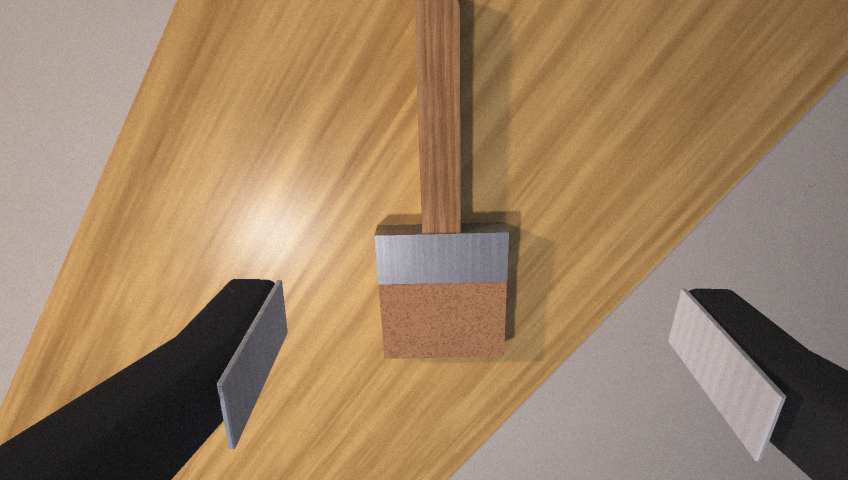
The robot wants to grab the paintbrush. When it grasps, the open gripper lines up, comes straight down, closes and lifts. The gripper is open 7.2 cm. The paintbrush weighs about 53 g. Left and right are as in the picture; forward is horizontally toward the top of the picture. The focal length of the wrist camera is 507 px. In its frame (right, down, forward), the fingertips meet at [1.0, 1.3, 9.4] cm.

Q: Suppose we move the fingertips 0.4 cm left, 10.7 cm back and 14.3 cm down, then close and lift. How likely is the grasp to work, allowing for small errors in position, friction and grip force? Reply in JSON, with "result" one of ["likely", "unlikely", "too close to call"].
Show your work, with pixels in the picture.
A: Open fingertips: [370, 338] and [506, 341]
Their height above the table: 0.7 cm
Way in: clear.
The fingers overlap it by 0.5 cm from their tips.
Width at the pads: 6.2 cm
Once gripped, the pads press on it head-on.
Weight: about 53 g
Center of mass: [441, 240], 5.8 cm horizontally from the middle of where it's gripped
The pads can hold that.
Answer: {"result": "likely"}

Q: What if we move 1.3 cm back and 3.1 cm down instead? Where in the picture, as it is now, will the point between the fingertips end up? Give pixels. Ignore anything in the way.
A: [467, 289]

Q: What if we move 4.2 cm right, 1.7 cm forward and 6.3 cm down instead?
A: [609, 142]

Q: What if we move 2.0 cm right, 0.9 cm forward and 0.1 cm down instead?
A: [593, 265]

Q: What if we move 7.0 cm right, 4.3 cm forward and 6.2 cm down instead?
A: [735, 46]

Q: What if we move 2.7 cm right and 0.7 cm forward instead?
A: [632, 279]

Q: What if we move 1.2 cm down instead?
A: [474, 280]
